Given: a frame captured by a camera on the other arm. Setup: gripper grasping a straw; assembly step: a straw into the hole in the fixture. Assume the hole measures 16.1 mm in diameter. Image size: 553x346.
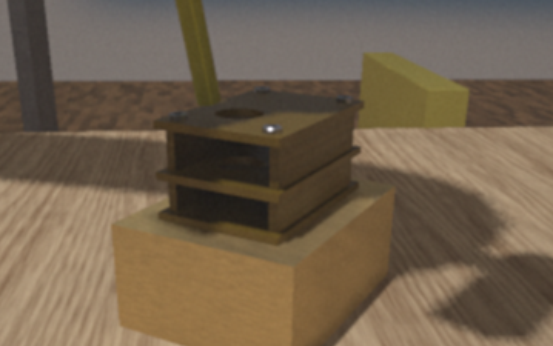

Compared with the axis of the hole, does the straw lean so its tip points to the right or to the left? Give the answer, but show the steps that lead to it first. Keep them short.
Tip at x=209, y=101
20 mm back along its center line: x=196, y=38
If it were straight, that would be at x=207, y=35
The difference has a component of 11.2 px to the left
At about 3.33 px/mm, that's 11.2 / 3.33 = 3.4 mm
Its top leans asin(3.4 / 20) = 10° that way, so its tip points to the right
Final answer: Right
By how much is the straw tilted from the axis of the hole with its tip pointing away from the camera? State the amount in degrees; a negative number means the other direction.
10
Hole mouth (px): x=239, y=113
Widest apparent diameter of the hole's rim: 50 px
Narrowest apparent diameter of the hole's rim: 11 px
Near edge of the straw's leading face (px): x=209, y=105
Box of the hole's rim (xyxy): [214, 108, 264, 119]
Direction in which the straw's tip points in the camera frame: [0.14, 0.82, 0.55]
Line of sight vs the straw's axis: 69°
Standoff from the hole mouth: 4.4 mm
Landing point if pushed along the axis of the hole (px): x=209, y=115
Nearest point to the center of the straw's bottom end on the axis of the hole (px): x=239, y=99
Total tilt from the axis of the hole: 14°
